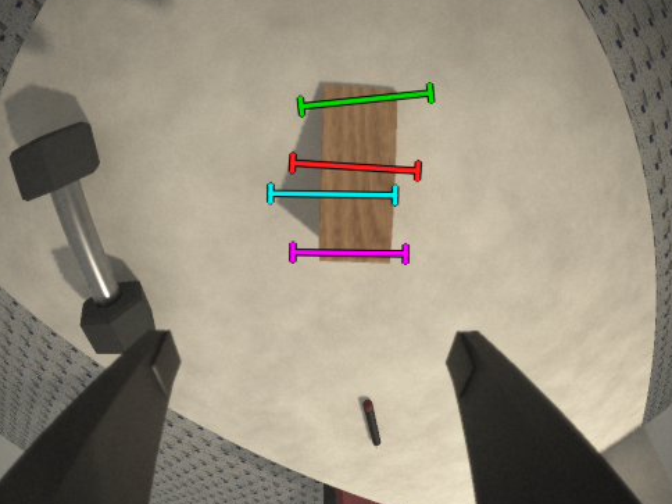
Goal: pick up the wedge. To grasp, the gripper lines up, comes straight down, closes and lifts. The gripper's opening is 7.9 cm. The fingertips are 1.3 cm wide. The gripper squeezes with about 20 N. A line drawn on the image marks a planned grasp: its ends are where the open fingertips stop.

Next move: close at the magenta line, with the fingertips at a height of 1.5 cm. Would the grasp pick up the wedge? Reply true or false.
true
